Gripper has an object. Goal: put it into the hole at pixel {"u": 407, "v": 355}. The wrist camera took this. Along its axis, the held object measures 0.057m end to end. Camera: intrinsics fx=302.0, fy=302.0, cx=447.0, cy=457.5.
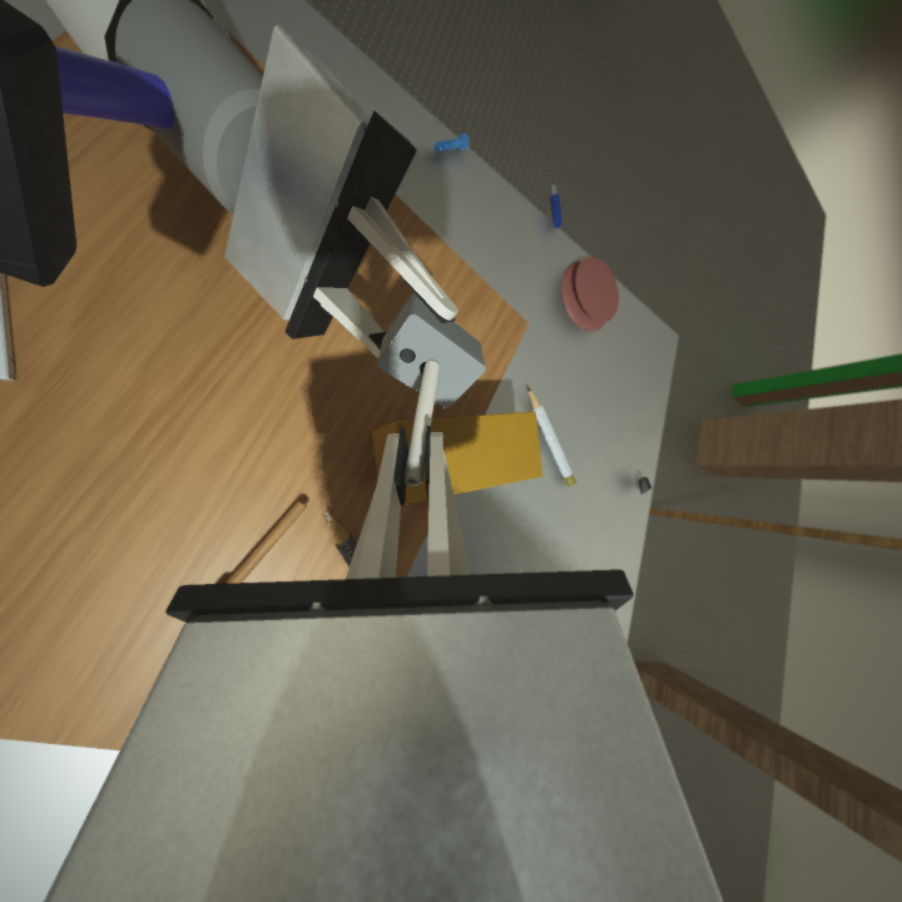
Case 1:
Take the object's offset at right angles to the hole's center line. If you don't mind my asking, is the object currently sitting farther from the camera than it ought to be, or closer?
farther
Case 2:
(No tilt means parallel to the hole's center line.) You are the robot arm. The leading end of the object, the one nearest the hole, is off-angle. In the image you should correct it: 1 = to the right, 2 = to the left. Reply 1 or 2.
2
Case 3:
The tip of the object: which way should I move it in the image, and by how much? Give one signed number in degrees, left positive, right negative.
5.3°
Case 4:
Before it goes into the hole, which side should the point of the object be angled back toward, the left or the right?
It should be angled back toward the left.
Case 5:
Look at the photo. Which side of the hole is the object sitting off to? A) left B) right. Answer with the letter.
B
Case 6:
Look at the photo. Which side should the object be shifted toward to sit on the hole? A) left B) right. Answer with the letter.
A
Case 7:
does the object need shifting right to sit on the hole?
no
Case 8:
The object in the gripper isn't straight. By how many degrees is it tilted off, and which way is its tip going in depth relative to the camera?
9.4°, tip toward the camera
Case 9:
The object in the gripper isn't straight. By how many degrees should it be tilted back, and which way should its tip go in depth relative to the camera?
9.4°, tip away from the camera
